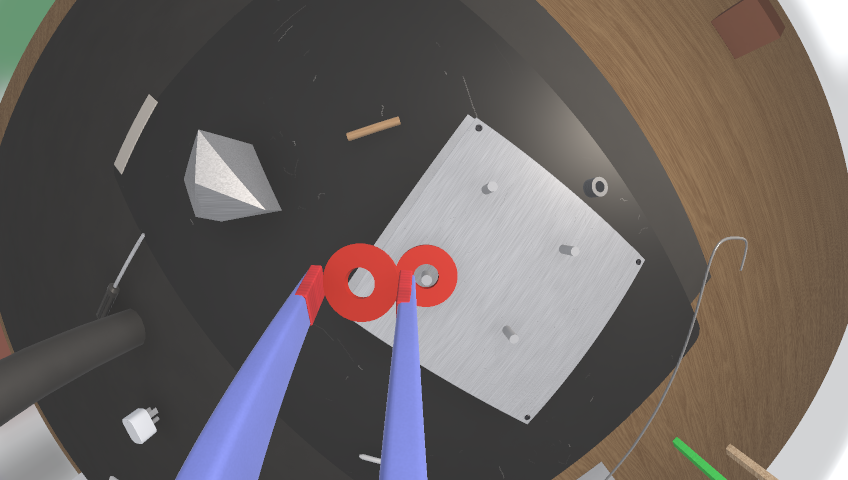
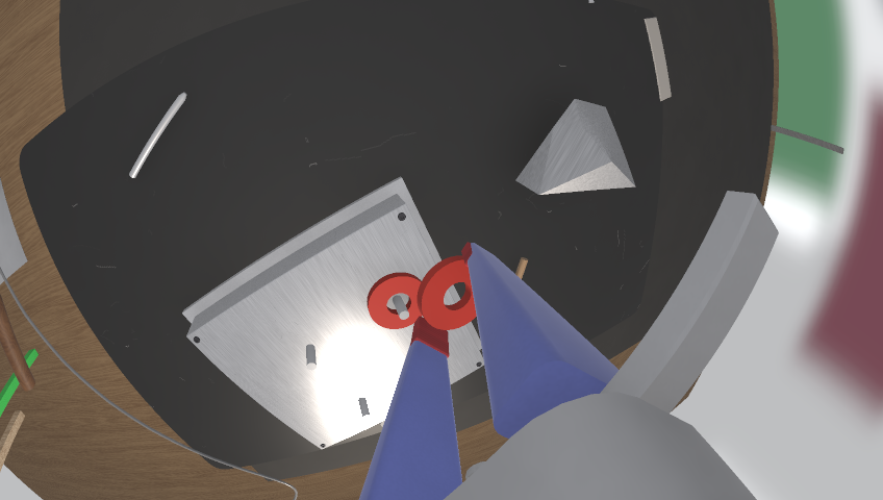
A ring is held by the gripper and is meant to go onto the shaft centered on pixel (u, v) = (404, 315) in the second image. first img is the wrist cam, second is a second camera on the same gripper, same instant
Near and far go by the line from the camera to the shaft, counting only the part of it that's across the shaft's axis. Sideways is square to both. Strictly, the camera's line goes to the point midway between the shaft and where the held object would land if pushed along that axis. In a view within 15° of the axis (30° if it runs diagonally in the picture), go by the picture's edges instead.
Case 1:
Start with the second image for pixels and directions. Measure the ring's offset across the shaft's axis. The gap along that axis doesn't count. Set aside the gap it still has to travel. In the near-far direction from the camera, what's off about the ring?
It's too near the camera.

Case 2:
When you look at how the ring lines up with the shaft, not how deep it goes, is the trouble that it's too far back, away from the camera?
No

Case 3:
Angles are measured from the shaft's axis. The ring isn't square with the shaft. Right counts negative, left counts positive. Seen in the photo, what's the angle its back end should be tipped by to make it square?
7°

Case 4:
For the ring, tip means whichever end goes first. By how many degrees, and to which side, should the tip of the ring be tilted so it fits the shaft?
7° to the right

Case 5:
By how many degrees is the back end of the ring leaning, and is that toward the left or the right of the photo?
7°, toward the right.

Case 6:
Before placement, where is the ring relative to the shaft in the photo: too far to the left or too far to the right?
It's too far to the right.

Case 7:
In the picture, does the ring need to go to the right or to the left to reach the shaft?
It needs to go to the left.

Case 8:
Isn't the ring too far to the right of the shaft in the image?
Yes
